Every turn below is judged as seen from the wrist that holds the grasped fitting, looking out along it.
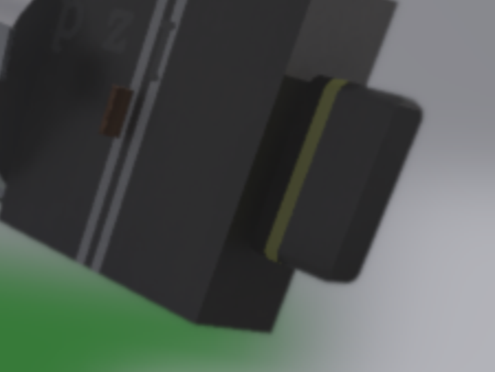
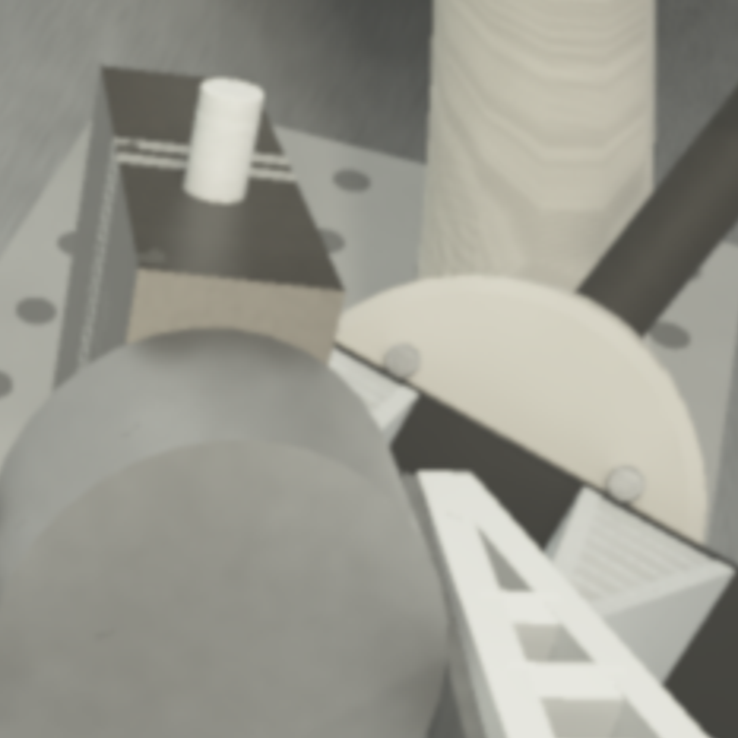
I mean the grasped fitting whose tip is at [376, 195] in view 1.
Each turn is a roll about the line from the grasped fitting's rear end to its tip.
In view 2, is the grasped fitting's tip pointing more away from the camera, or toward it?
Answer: Away
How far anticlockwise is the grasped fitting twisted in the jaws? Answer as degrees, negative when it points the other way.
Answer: -5
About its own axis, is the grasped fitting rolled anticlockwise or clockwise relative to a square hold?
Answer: Clockwise
